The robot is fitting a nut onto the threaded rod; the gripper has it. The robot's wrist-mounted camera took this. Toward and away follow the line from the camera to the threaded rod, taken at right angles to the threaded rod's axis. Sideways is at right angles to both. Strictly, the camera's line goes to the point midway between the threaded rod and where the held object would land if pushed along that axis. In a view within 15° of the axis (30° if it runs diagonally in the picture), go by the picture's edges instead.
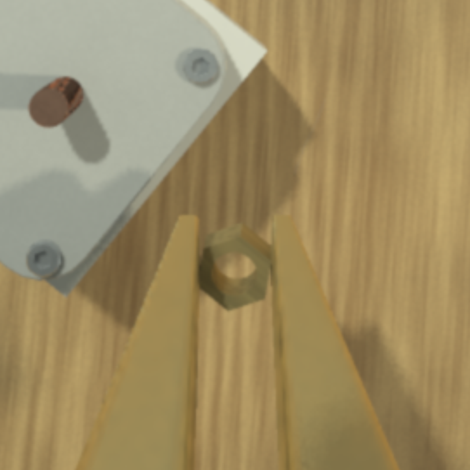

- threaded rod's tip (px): [48, 108]
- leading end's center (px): [236, 257]
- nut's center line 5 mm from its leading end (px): [234, 273]
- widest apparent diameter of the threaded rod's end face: 40 px
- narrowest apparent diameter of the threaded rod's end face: 39 px
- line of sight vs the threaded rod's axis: 15 deg

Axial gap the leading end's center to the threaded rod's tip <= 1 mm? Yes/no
yes
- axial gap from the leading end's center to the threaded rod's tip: 0.7 mm
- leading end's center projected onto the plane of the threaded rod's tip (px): [236, 256]

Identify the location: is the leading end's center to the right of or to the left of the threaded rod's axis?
right

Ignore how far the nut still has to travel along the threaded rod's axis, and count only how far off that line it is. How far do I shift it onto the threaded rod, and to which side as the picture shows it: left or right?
33.7 mm to the left

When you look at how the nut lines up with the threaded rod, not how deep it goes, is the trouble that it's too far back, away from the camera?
Yes

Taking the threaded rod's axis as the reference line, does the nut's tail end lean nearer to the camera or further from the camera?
further
